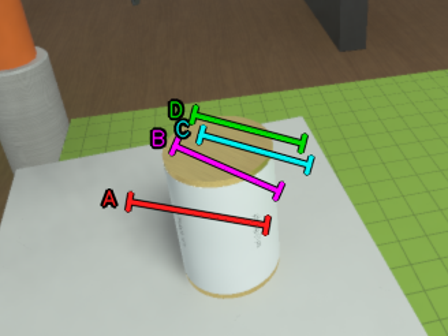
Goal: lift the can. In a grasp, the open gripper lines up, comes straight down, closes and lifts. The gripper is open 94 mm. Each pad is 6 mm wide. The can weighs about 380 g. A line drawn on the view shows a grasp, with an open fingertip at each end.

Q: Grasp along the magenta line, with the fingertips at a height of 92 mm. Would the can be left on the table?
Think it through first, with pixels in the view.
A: Open fingertips: (174, 145) and (278, 191)
Way in: clear.
The fingers overlap it by 18 mm from their tips.
Width at the pads: 73 mm
Once gripped, the pads press on it head-on.
Weight: about 380 g
Center of mass: (225, 206), 1 mm horizontally from the middle of where it's gripped
The pads can hold that.
Answer: No
